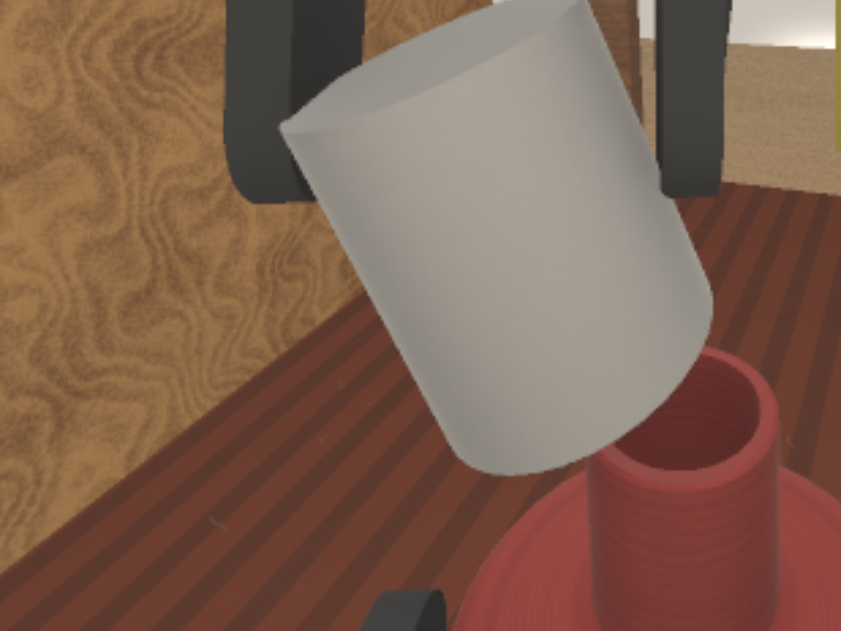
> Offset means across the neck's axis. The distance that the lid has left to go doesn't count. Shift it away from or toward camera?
Away
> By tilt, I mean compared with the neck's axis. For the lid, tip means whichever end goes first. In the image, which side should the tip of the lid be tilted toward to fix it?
Left
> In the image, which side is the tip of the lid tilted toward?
Right
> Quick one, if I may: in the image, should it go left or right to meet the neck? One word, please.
right
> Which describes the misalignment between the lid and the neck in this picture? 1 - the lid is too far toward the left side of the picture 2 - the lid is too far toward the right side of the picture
1
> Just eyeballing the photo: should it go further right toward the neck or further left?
It should go further right.
